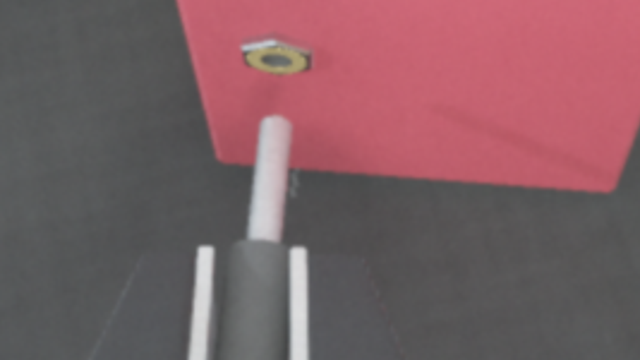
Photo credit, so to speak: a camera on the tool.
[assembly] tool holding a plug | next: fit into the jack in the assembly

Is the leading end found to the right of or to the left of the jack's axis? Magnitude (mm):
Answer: right, 1 mm
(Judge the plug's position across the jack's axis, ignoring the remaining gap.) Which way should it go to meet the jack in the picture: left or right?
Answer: Left
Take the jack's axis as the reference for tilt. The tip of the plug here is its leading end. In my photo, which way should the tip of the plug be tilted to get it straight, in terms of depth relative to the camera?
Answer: Toward the camera
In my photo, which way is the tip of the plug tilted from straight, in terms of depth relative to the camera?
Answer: Away from the camera
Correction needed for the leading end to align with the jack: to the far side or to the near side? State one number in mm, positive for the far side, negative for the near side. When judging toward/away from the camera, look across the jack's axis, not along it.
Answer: 3
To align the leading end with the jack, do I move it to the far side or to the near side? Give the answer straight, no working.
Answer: far side
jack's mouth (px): [276, 60]
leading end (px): [276, 121]
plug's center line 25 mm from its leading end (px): [256, 314]
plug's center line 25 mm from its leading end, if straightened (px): [255, 328]
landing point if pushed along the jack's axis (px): [284, 51]
